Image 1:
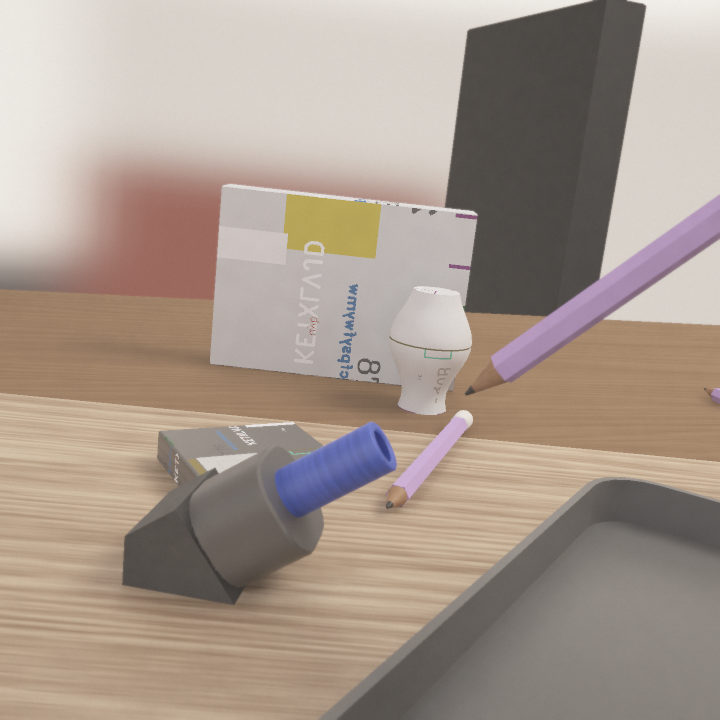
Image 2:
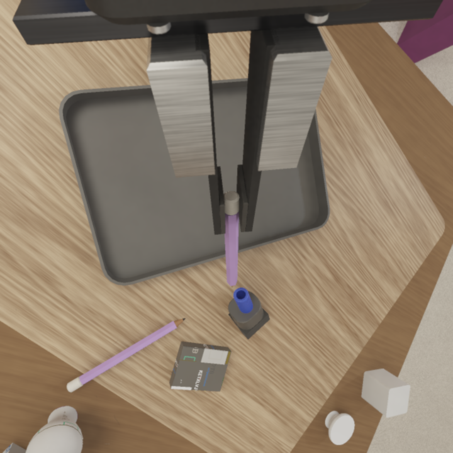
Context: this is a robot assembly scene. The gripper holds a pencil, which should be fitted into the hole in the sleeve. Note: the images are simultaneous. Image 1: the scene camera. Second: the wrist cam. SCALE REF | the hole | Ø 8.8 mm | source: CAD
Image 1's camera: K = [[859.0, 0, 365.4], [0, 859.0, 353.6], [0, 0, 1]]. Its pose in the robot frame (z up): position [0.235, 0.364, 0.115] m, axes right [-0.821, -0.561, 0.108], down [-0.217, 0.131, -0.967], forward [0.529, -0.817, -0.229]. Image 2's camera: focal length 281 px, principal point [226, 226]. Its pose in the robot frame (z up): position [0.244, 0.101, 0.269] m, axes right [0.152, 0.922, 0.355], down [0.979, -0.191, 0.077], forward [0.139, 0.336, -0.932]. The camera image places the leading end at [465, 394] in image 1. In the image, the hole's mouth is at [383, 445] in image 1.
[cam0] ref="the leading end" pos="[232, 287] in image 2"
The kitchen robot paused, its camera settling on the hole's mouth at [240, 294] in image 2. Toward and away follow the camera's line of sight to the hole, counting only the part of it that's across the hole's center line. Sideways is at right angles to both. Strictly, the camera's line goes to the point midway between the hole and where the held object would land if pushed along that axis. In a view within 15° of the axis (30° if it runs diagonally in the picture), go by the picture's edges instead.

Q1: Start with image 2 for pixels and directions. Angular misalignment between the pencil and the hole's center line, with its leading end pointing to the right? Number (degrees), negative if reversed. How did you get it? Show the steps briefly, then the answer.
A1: Leading end at [232, 287]
50 mm back along its center line: [231, 257]
If it were straight, that would be at [217, 255]
The difference has a component of 12.3 px to the right
At about 1.46 px/mm, that's 12.3 / 1.46 = 8.4 mm
Its tail end leans asin(8.4 / 50) = 10° that way, so its leading end points to the left
=> -10
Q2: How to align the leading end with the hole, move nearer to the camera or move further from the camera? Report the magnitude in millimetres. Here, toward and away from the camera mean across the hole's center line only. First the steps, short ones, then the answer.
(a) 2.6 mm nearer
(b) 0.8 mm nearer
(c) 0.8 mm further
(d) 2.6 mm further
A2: Image 2: leading end at [232, 287], hole at [240, 294]
Image 1: leading end at [465, 394], hole at [383, 445]
Let g be the gap along the axis, d the offset away from image 2's camera, and s the offset to the right in image 2
s ≈ -4.0 mm
In image 2 it looks 8.2 mm out along the axis: 0.44 g + 0.9 d + 0.02 s = 8.2
In image 1 it looks 24.2 mm out along the axis: 0.96 g - 0.02 d - 0.26 s = 24.2
Solving: g = 24.1 mm, d = -2.6 mm
=> d
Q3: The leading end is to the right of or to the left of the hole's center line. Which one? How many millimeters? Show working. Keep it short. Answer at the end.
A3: Leading end at [232, 287], hole at [240, 294]
Gap along the axis ≈ 24.0 mm
Pushed straight in, it lands at [237, 298]
Its miss has a component of 4.5 px to the left
Scale that way ≈ 1.12 px/mm
Offset = 4.5 / 1.12 = 4.0 mm
=> Left, 4.0 mm
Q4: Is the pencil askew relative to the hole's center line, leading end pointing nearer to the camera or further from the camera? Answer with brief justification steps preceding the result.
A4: Leading end at [232, 287]
50 mm back along its center line: [231, 257]
If it were straight, that would be at [217, 255]
The difference has a component of 7.1 px nearer to the camera
At about 1.21 px/mm, that's 7.1 / 1.21 = 5.9 mm
Its tail end leans asin(5.9 / 50) = 7° that way, so its leading end points further from the camera
=> Further
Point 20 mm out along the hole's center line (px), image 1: [453, 410]
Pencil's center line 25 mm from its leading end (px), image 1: [546, 337]
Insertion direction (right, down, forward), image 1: [-0.86, 0.46, 0.23]
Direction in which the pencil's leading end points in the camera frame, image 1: [-0.74, 0.56, 0.37]
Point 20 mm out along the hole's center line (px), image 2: [236, 284]
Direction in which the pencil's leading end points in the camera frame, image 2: [0.02, 0.57, 0.82]
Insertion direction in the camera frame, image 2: [0.22, 0.60, 0.77]
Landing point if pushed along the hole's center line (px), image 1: [384, 436]
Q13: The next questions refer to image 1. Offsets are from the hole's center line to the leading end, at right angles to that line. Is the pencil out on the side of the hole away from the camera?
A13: Yes
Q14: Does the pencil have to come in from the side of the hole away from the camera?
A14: Yes
